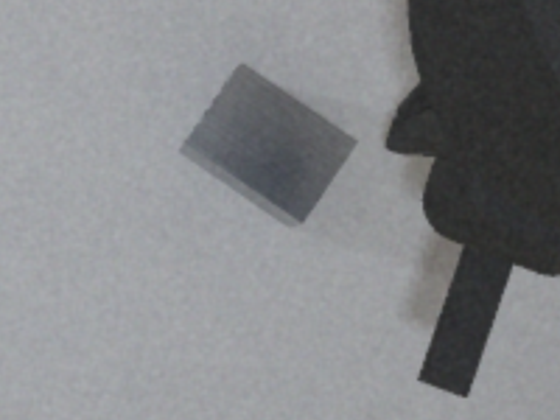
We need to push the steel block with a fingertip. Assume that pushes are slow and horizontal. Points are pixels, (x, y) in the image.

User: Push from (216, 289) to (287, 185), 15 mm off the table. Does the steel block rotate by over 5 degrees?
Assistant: Yes.
